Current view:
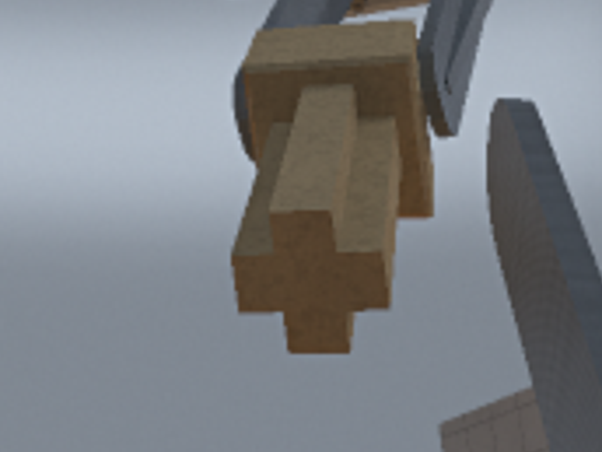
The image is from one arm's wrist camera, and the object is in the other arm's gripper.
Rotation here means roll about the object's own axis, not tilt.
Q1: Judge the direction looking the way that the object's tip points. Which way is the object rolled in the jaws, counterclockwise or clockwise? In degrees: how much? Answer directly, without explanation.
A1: 7° counterclockwise
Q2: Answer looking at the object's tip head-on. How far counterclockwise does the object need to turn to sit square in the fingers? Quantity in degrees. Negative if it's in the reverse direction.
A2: 7
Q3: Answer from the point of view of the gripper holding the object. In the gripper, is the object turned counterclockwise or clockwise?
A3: Counterclockwise
